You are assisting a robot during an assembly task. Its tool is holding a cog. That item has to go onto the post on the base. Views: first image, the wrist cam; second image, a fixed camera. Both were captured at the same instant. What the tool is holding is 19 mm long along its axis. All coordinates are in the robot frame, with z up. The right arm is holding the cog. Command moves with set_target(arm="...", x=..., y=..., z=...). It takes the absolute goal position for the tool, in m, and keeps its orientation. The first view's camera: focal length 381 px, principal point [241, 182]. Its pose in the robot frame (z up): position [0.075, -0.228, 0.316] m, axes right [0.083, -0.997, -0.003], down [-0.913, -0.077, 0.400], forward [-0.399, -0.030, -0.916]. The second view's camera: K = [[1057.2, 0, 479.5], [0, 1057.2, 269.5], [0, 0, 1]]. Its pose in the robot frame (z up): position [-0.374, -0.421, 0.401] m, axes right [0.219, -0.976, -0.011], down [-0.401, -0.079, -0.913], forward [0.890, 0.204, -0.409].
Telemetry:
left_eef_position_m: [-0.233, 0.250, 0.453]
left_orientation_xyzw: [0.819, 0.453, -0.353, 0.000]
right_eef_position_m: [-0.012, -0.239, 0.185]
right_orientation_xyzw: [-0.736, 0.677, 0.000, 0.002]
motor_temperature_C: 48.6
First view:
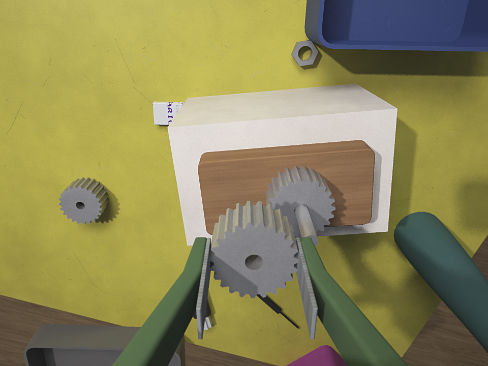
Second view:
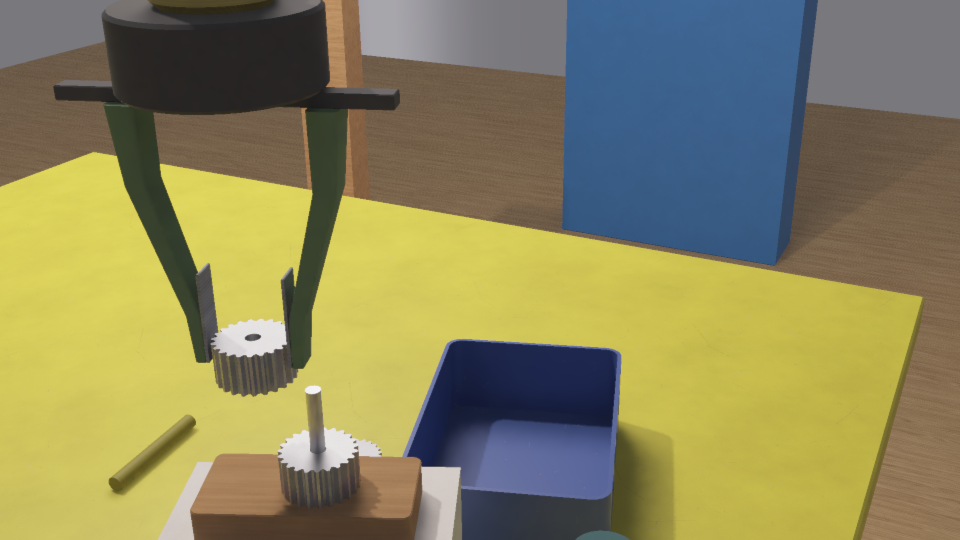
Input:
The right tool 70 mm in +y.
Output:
set_target(arm="right", x=-0.012, y=-0.169, z=0.185)
